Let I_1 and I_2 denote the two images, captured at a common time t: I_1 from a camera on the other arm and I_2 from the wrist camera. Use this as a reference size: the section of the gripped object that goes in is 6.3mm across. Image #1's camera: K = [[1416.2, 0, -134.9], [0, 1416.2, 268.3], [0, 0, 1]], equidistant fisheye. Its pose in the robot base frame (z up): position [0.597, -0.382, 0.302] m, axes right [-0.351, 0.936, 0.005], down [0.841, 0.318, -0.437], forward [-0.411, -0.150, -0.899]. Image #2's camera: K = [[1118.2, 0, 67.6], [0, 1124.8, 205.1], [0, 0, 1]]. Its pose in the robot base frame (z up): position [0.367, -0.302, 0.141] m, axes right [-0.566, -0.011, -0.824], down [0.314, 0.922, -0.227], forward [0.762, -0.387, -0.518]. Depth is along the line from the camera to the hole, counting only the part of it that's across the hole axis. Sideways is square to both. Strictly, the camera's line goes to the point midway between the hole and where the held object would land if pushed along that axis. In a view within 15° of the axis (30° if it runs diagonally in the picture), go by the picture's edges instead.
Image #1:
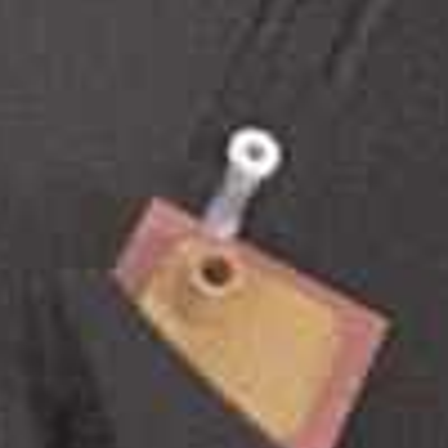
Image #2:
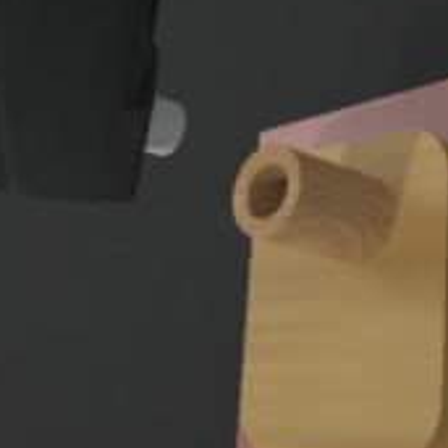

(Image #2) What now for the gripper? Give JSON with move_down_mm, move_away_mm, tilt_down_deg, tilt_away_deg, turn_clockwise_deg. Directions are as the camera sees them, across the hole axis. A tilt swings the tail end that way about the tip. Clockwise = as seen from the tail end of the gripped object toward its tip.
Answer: {"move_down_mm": 3.2, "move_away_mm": -1.0, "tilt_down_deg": 0, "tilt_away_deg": 0, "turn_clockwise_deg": 0}
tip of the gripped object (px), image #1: [220, 224]
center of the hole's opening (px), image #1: [216, 269]
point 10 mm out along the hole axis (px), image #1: [228, 247]
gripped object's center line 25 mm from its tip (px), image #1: [251, 159]
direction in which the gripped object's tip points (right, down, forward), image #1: [0.00, 0.43, 0.90]
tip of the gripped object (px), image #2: [168, 129]
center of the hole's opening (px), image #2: [265, 190]
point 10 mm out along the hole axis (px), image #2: [203, 170]
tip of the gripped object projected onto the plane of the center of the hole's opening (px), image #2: [268, 163]
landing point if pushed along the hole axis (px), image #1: [202, 260]
